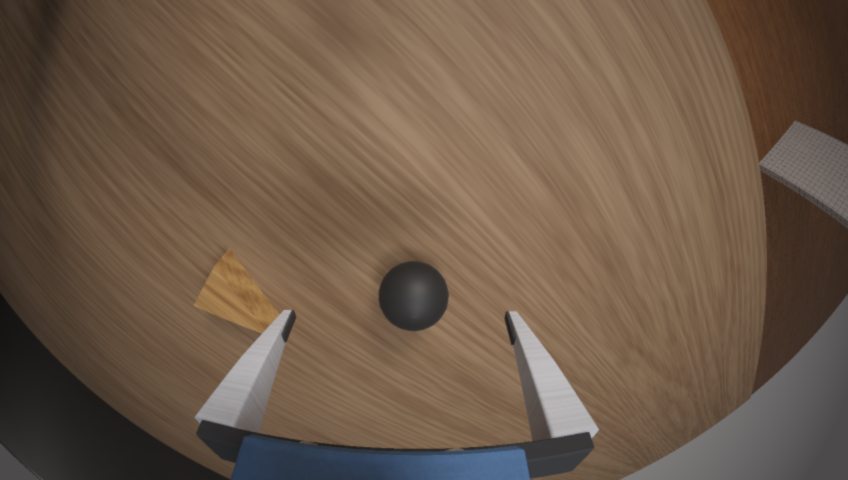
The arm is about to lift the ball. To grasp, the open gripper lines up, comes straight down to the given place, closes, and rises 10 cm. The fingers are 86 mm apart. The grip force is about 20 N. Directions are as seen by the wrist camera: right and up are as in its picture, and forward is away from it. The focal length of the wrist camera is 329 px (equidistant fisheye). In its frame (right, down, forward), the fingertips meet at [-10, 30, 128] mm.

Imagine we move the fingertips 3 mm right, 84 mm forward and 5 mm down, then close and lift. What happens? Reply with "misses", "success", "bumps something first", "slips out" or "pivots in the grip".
success

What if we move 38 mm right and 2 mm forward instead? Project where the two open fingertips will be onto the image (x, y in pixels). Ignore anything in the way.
[386, 315] and [586, 308]

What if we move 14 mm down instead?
[297, 344] and [503, 346]

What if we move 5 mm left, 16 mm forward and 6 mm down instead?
[298, 318] and [484, 321]

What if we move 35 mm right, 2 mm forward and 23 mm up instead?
[378, 259] and [583, 257]

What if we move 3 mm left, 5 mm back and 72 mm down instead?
[302, 460] and [488, 466]

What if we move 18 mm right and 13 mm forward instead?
[344, 308] and [536, 306]

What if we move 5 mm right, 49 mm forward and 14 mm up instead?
[336, 269] and [493, 269]
